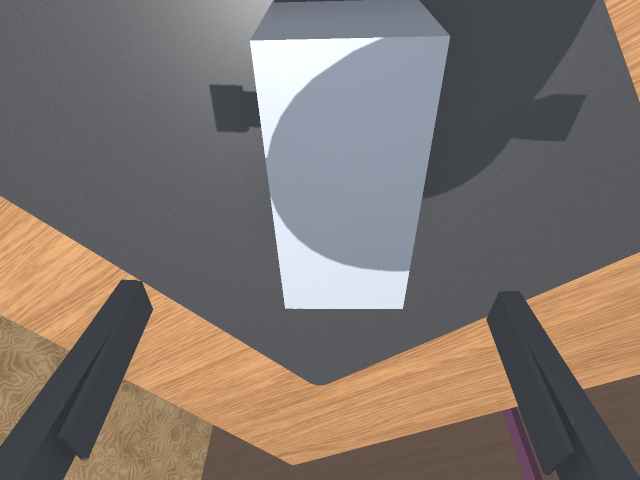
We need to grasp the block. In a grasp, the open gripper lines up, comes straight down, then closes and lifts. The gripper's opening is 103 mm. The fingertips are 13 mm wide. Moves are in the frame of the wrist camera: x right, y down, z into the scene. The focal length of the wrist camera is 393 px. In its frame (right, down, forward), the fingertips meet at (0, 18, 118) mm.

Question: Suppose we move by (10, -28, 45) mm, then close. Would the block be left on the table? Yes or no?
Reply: Yes

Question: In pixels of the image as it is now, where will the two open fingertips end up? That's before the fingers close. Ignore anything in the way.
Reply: (219, 213) and (468, 220)

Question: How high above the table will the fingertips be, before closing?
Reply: 66 mm

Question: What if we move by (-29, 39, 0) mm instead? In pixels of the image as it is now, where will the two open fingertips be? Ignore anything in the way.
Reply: (51, 425) and (395, 436)

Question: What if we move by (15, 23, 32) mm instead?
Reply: (224, 345) and (495, 353)
